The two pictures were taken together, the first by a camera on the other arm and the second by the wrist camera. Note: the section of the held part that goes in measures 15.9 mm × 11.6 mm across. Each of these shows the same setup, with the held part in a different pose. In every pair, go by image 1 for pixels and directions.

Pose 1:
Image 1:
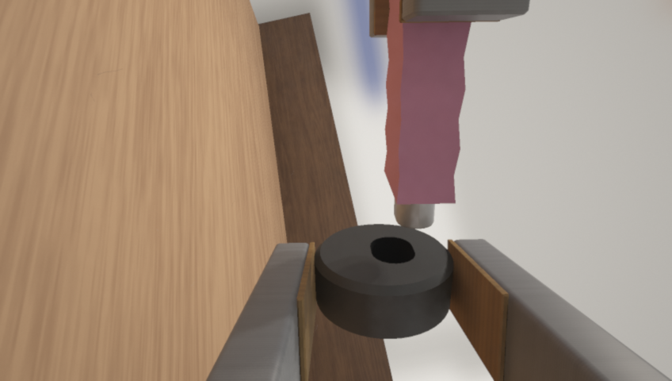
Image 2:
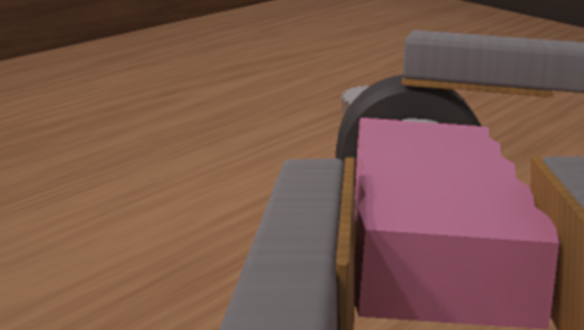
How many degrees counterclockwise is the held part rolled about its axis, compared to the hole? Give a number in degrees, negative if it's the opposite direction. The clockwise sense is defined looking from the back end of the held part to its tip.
-1
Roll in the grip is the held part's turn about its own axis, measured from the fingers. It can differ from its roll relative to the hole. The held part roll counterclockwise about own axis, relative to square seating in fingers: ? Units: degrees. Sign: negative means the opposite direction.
-5
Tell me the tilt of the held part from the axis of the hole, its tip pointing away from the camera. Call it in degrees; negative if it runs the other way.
0
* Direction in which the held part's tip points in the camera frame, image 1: [0.02, 0.95, 0.31]

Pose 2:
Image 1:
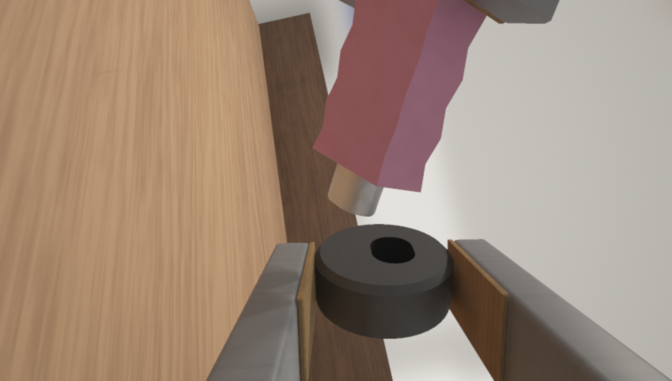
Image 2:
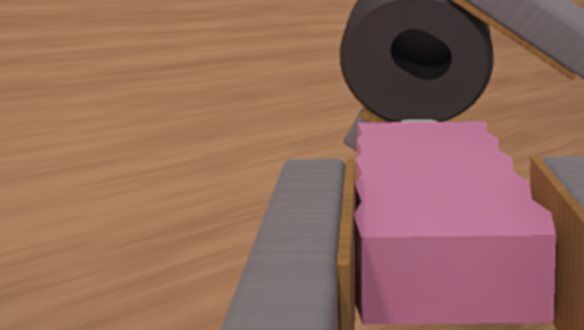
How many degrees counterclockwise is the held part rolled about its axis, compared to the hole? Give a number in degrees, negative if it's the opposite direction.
32
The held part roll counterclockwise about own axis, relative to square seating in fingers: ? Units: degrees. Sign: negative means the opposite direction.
0
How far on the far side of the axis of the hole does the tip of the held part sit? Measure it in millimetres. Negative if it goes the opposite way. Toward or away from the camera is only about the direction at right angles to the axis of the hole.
-9.7
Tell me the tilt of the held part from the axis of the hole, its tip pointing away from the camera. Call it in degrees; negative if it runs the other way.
-6
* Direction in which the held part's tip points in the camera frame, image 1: [-0.29, 0.93, 0.24]
